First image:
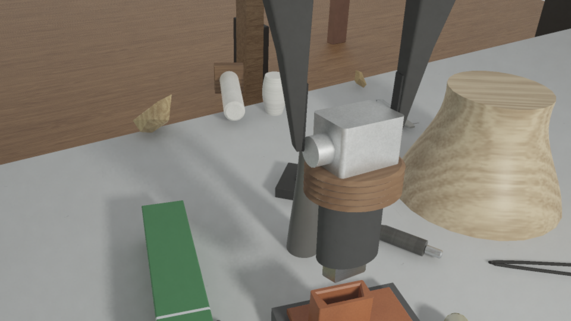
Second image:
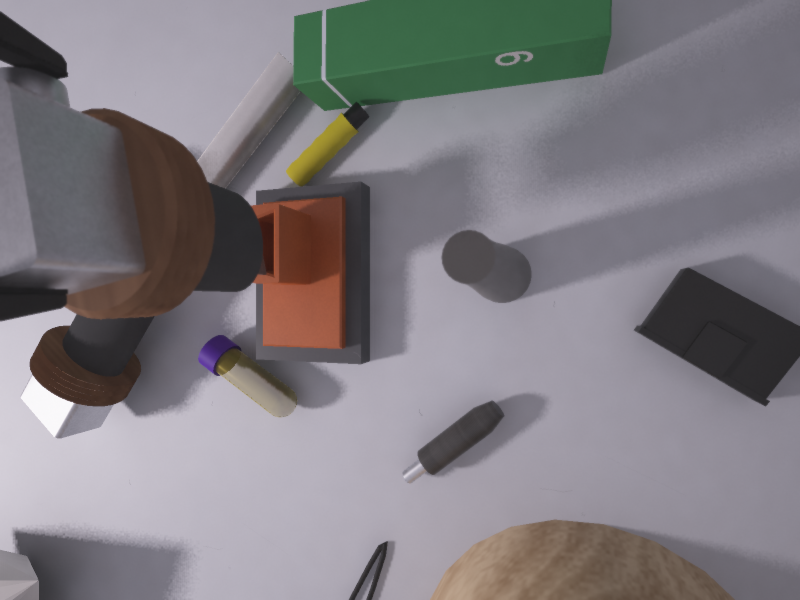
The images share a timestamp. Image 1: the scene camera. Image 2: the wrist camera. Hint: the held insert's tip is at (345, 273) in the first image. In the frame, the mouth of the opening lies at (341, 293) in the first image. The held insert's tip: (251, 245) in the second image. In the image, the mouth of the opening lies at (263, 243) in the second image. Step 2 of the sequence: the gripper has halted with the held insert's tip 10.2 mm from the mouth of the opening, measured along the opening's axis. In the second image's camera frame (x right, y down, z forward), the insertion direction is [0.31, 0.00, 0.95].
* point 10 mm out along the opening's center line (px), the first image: (343, 277)
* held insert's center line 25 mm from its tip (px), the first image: (349, 228)
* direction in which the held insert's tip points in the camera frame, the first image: [-0.02, 0.90, 0.44]
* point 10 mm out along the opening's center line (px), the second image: (245, 240)
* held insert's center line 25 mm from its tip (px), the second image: (200, 235)
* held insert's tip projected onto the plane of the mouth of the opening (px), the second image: (269, 248)
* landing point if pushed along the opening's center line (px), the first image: (343, 289)
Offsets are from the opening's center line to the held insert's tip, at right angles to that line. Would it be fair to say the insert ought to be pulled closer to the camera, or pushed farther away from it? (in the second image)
pushed
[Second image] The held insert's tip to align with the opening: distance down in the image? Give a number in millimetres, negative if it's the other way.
-1.4
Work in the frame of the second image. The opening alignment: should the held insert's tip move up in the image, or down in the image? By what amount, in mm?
1.4 mm up
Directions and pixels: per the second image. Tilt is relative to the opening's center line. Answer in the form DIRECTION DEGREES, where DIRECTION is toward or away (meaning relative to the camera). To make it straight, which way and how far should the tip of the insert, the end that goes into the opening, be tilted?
toward 4
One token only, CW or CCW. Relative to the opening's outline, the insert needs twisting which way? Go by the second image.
CW
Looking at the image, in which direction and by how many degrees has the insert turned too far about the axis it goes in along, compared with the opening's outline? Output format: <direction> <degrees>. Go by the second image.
counterclockwise 12
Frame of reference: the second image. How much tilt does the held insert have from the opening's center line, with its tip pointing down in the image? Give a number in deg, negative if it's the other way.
+1
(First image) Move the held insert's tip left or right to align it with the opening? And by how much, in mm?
0.5 mm left
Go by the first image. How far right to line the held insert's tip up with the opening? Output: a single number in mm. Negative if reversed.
-0.5
